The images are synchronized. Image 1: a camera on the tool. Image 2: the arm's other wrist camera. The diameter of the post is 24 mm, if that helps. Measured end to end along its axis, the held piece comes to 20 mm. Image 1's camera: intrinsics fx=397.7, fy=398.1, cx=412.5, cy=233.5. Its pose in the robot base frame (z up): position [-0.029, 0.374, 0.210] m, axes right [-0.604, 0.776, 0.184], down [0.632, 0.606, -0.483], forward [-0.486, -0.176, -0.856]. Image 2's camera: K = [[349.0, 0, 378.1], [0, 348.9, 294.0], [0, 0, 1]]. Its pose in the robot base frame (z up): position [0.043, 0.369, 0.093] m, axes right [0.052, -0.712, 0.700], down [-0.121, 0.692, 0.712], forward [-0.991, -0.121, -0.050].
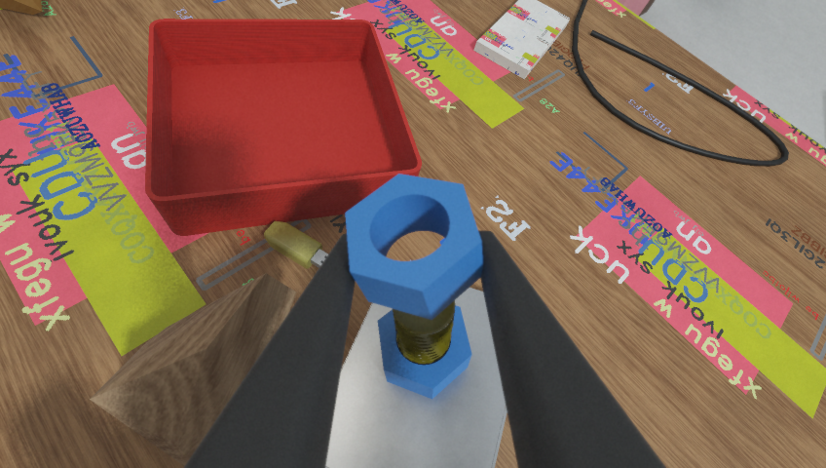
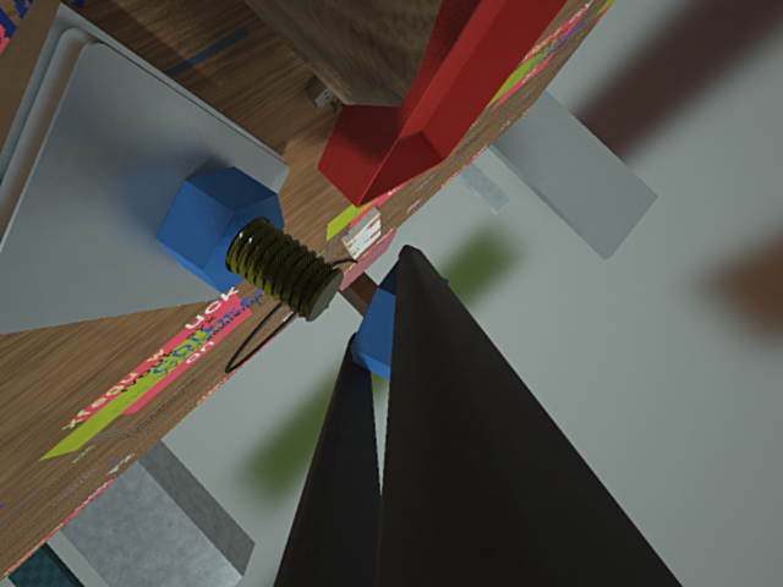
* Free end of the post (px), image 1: [423, 303]
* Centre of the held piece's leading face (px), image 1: [419, 260]
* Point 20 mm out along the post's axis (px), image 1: [424, 277]
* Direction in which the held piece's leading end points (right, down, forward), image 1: [0.17, 0.56, 0.81]
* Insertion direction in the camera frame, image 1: [0.02, 0.56, 0.83]
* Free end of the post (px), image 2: [327, 297]
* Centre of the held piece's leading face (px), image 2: [375, 311]
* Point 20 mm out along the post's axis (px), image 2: [372, 326]
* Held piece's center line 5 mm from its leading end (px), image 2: [386, 316]
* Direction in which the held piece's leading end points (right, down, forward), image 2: [-0.89, -0.42, 0.15]
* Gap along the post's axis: 17.3 mm
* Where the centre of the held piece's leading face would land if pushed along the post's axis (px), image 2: [338, 286]
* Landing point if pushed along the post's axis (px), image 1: [420, 283]
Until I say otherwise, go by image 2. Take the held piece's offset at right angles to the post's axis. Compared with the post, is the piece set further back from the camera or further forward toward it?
Further back
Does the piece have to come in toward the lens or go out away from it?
in
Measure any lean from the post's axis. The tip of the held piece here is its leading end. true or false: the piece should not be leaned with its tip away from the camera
true
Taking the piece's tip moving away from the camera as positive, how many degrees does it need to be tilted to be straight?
-4°
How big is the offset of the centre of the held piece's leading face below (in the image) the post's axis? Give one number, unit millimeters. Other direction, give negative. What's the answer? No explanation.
-5.6
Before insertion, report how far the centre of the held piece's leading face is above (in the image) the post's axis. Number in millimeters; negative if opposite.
5.6
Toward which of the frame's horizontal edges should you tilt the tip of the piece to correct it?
Toward the top edge
